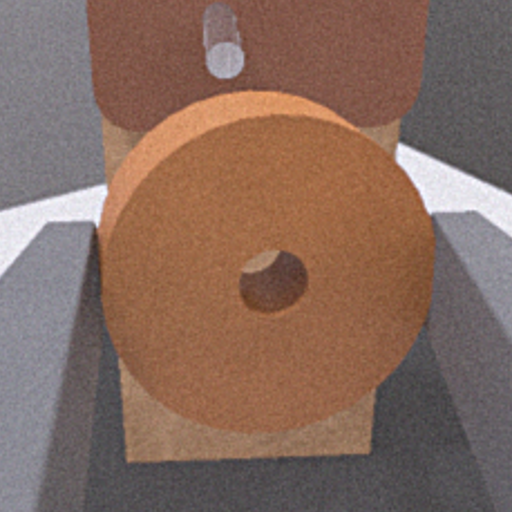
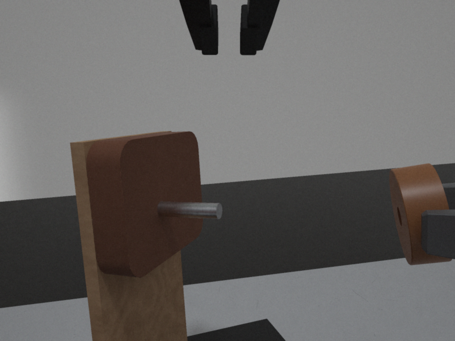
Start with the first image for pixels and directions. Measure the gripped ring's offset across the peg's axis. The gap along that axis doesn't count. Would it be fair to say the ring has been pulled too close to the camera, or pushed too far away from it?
pulled
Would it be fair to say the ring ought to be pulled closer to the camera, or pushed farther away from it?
pushed
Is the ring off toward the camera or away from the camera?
toward the camera
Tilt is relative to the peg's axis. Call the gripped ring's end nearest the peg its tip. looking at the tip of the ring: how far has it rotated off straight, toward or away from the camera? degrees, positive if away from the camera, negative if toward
+7.8°
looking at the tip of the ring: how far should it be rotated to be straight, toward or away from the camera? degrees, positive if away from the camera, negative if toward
-7.8°
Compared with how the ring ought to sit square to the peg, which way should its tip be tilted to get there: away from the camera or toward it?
Toward it
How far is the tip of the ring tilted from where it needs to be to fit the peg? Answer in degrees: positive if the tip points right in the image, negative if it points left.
-8.0°
